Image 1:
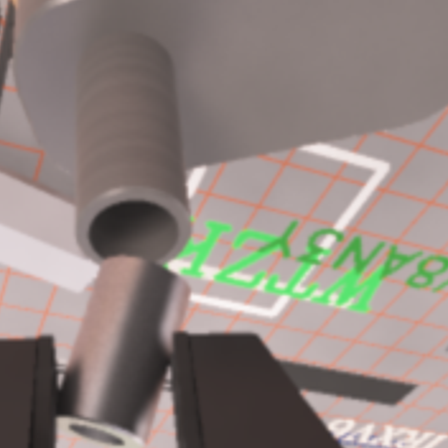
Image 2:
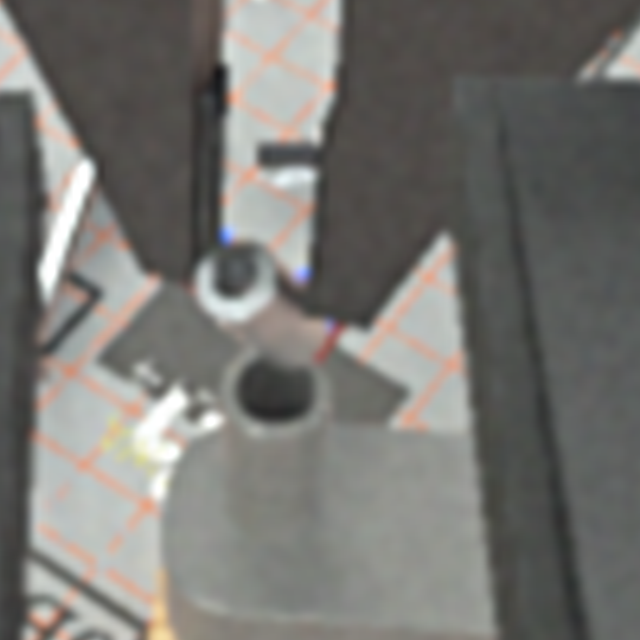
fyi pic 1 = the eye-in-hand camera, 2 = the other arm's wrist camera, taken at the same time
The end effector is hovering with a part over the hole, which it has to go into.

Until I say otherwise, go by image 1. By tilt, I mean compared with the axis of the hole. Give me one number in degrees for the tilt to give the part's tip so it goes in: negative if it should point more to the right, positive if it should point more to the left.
+19°
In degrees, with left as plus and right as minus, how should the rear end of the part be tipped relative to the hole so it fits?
-19°
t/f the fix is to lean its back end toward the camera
true
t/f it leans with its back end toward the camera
false
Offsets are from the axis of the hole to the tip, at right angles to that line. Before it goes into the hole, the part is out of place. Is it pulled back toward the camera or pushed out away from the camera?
Pulled back
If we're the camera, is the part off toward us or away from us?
toward us
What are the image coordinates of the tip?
(145, 281)
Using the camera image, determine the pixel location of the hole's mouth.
(133, 235)
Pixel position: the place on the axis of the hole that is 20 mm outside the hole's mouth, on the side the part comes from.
(140, 372)
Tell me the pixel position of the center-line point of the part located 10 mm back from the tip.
(118, 365)
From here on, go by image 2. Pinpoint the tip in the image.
(290, 329)
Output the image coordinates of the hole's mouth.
(275, 389)
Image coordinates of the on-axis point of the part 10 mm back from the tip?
(260, 301)
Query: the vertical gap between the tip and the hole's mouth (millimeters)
10
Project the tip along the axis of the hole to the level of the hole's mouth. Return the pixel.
(288, 372)
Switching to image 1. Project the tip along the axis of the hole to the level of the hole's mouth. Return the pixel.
(141, 215)
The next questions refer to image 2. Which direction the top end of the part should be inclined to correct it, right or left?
It should be inclined to the right.
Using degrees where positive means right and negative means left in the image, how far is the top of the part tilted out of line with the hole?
-22°
